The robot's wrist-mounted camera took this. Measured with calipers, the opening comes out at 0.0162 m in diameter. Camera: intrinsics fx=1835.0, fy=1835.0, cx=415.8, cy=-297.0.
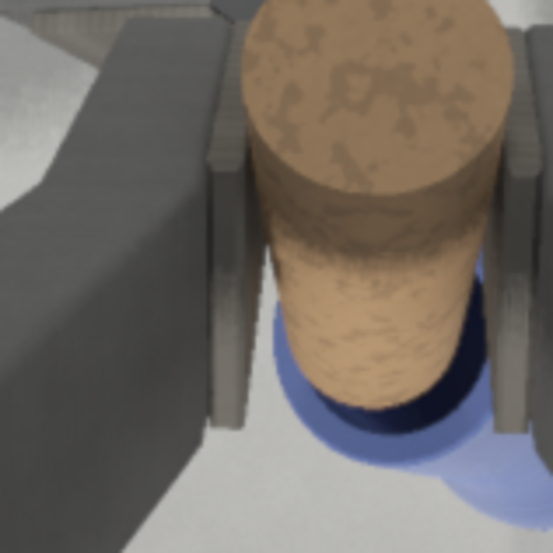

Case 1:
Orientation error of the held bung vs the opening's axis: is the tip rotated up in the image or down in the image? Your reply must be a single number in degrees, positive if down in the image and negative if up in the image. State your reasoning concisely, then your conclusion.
Tip at (373, 319)
30 mm back along its center line: (375, 147)
If it were straight, that would be at (257, 264)
The difference has a component of 117.6 px up in the image
At about 15.78 px/mm, that's 117.6 / 15.78 = 7.5 mm
Its rear end leans asin(7.5 / 30) = 14° that way, so its tip points down in the image
=> 14
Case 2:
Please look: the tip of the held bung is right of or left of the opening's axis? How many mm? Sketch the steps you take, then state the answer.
Tip at (373, 319), opening at (393, 329)
Gap along the axis ≈ 6.3 mm
Pushed straight in, it lands at (392, 328)
Its miss has a component of 1.7 px left
Scale that way ≈ 11.95 px/mm
Offset = 1.7 / 11.95 = 0.1 mm
=> Left, 0.1 mm
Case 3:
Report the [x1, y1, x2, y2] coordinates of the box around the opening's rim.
[298, 227, 490, 434]
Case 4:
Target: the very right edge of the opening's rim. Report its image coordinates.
(491, 326)
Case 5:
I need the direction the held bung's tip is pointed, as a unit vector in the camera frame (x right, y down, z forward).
[-0.02, 0.63, 0.77]
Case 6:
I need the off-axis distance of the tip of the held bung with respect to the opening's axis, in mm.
0.2 mm
